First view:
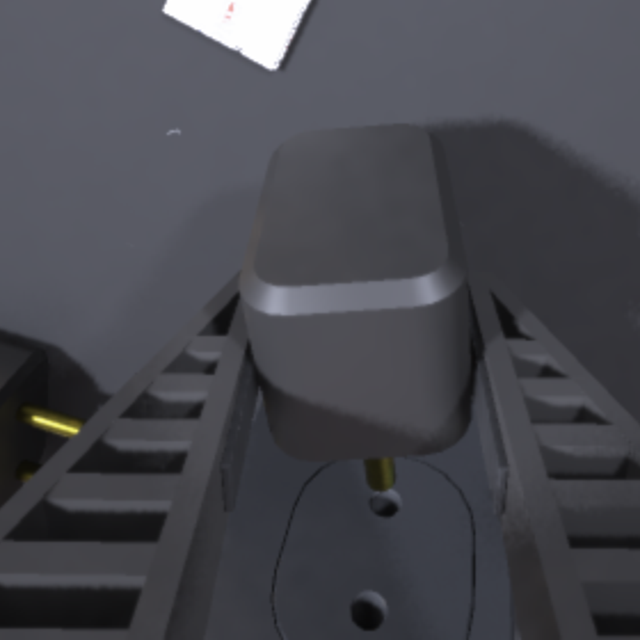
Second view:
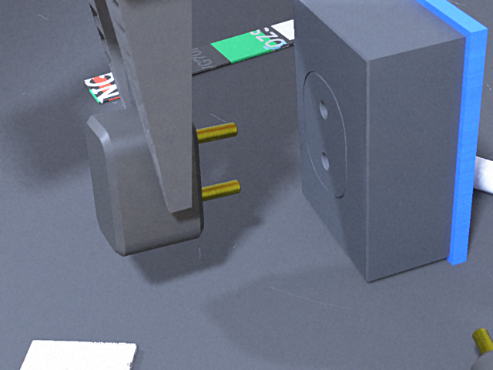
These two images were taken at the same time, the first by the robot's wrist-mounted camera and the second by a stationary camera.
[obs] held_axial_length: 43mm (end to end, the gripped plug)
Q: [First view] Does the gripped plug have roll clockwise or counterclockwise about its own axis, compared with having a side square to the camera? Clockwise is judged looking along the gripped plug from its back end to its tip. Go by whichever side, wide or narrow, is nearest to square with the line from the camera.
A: clockwise
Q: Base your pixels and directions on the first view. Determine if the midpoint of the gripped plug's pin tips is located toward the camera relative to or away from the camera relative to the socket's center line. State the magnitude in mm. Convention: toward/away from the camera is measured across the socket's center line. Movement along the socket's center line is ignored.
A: 0 mm
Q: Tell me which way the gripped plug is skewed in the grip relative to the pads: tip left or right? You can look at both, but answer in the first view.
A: right
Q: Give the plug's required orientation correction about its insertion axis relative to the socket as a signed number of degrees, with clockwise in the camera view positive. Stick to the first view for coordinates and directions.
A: 9°
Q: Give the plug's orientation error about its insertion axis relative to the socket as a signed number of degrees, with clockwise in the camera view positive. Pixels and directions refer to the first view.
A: -9°
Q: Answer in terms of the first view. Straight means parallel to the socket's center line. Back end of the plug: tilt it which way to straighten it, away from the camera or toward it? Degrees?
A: Away from the camera, 5°
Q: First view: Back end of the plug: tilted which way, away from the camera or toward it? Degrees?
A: Toward the camera, 5°
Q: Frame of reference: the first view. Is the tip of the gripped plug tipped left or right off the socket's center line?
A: right
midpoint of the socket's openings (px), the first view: (377, 552)
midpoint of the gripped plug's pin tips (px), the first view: (380, 422)
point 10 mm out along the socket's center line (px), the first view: (378, 509)
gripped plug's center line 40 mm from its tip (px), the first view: (355, 210)
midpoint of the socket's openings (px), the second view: (324, 135)
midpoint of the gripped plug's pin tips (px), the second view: (237, 158)
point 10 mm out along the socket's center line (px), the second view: (294, 143)
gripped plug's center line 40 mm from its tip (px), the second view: (110, 185)
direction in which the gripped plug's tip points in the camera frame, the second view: [0.91, -0.21, 0.35]
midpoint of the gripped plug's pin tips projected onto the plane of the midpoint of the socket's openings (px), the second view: (324, 135)
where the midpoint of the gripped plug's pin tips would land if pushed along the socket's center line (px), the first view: (377, 553)
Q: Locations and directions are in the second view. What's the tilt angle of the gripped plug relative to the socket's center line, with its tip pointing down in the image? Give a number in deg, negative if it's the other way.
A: 2
